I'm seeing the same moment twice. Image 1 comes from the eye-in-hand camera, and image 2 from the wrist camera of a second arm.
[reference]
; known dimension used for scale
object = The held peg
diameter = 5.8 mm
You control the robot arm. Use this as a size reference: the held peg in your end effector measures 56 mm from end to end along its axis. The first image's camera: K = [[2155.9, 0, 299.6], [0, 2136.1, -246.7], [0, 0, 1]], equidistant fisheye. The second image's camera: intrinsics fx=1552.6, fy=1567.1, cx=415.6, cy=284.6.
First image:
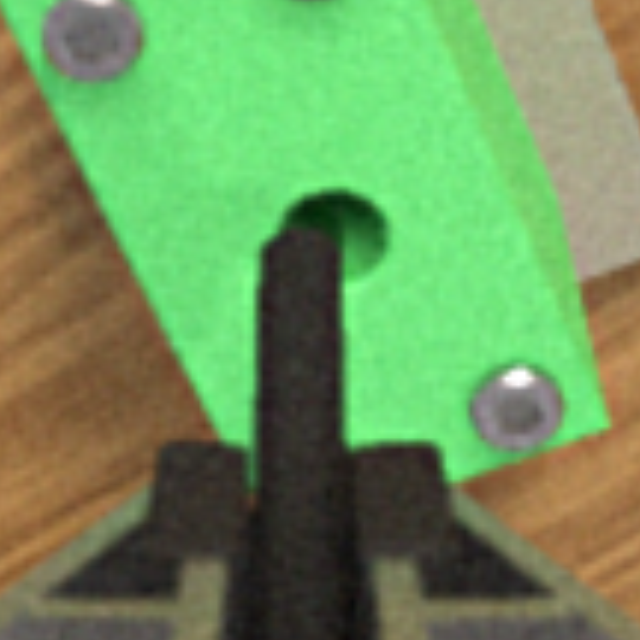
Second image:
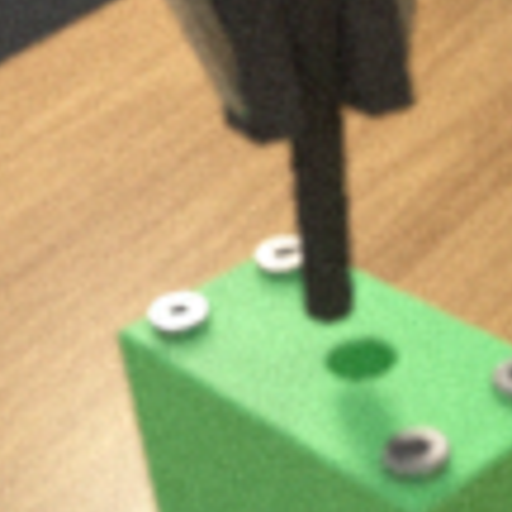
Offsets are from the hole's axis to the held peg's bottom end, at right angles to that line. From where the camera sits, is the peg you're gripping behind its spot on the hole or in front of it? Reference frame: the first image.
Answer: In front
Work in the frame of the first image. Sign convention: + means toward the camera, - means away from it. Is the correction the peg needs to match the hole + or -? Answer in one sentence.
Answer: The correction is -.
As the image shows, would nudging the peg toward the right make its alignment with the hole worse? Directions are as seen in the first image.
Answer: No
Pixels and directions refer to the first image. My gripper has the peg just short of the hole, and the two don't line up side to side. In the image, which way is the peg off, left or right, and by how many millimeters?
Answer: Left, 2 mm
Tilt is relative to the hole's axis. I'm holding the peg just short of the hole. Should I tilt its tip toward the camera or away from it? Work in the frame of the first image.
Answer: Away from the camera.
